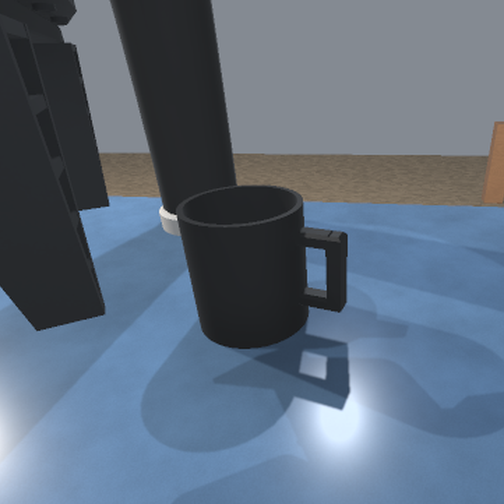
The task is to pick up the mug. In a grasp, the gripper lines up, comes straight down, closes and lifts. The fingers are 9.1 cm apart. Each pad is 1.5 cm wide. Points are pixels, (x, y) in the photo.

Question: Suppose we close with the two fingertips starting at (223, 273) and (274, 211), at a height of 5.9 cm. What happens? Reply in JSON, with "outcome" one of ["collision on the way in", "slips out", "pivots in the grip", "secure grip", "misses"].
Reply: {"outcome": "secure grip"}
